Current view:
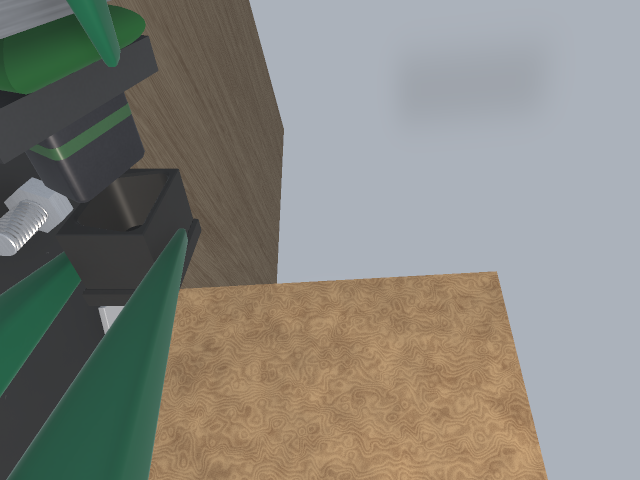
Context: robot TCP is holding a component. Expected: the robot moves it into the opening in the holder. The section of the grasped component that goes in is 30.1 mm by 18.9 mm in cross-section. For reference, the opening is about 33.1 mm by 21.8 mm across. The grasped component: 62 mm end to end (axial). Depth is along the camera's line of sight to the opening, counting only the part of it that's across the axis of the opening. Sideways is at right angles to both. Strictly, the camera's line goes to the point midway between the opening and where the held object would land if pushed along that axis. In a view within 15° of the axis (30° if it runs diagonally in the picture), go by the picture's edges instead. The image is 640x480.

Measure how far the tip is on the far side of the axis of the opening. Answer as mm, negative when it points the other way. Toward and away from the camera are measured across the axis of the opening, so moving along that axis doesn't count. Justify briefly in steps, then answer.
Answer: Tip at (95, 172), opening at (123, 198)
Gap along the axis ≈ 9.5 mm
Pushed straight in, it lands at (106, 196)
Its miss has a component of 6.4 px away from the camera
Scale that way ≈ 1.59 px/mm
Offset = 6.4 / 1.59 = 4.0 mm
So: 4.0
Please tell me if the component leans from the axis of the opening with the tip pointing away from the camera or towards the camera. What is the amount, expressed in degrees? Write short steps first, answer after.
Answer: If it were straight, the component would be seen about 63° from end-on
It's seen about 61° from end-on
Its rear end leans 63 - 61 = 2° towards the camera, so its tip points away from the camera
So: 2° away
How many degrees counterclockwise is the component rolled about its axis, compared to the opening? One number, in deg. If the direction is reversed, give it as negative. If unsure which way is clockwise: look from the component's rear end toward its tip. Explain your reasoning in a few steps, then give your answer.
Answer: Across its tip, its midline runs from (61, 197) to (123, 150)
Matched to the opening, that would run from (74, 199) to (112, 149)
So it's rolled about 18° clockwise
So: -18
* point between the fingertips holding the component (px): (41, 61)
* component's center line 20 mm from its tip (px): (67, 113)
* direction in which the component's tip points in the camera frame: [-0.01, 0.73, 0.69]
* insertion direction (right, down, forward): [0.00, 0.75, 0.66]
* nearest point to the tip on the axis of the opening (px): (112, 173)
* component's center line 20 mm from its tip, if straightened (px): (68, 112)
